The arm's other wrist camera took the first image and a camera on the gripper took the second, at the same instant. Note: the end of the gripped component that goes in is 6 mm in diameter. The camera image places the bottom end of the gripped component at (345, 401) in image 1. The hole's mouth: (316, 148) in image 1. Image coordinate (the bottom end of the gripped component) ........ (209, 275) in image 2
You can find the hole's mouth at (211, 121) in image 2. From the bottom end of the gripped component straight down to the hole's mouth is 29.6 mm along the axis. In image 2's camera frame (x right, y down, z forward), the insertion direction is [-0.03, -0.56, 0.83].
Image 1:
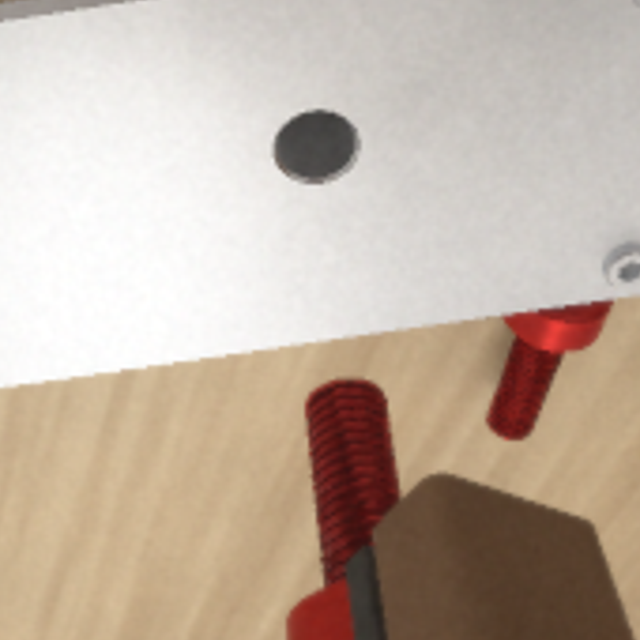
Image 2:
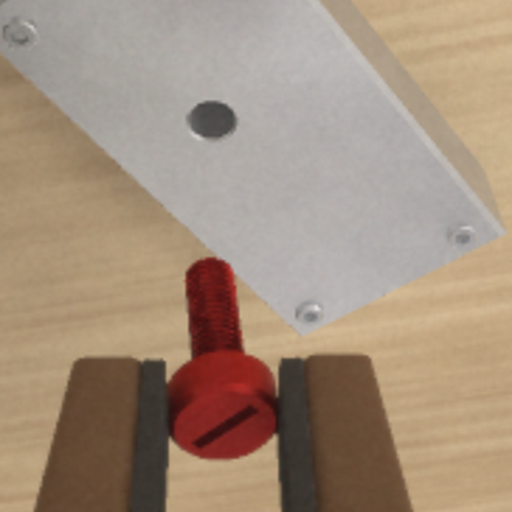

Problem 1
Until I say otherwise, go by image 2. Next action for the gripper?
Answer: Swing the gripped component's rear end 4 degrees left and 3 degrees away from the camera, pivoting on its leading end. Move the gripped component 0.8 mm toward the camera. Then guide it straight in.
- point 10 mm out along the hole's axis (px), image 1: (327, 225)
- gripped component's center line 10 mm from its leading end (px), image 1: (360, 520)
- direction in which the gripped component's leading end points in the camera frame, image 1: [-0.09, -0.86, 0.51]
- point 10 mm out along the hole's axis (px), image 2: (211, 165)
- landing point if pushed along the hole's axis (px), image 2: (210, 126)
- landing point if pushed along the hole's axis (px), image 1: (309, 143)
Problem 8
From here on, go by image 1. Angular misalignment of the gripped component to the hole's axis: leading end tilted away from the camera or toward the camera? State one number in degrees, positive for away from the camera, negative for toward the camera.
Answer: -5
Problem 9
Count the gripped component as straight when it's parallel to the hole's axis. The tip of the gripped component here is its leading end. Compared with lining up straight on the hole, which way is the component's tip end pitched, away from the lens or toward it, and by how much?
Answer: Toward the lens, 5°
